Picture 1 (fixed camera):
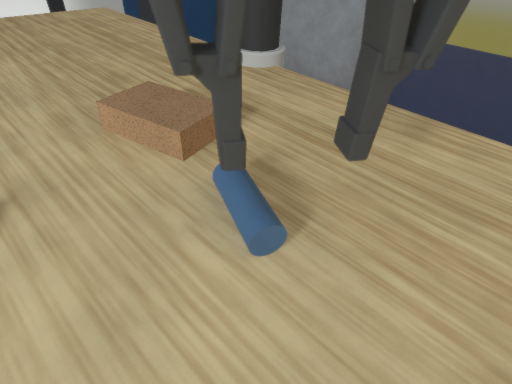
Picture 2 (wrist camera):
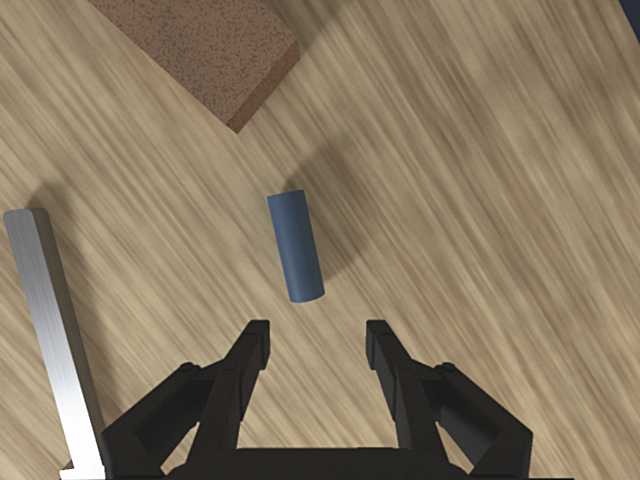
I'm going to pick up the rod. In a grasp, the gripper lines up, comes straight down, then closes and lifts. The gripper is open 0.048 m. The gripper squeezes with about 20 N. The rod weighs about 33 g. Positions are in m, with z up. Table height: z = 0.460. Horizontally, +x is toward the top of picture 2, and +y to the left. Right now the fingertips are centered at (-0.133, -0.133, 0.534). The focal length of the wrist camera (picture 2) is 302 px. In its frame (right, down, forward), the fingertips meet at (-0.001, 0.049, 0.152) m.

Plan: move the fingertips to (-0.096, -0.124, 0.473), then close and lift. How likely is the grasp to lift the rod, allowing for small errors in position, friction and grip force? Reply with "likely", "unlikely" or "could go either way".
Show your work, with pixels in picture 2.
Open fingertips: (269, 245) and (339, 245)
Their height above the table: 0.013 m
Way in: clear.
The fingers overlap it by 0.013 m from their tips.
Width at the pads: 0.026 m
Once gripped, the pads press on it about 5° from head-on.
Weight: about 33 g
Center of mass: (296, 245), 0.000 m horizontally from the middle of where it's gripped
The pads can hold that.
Answer: likely
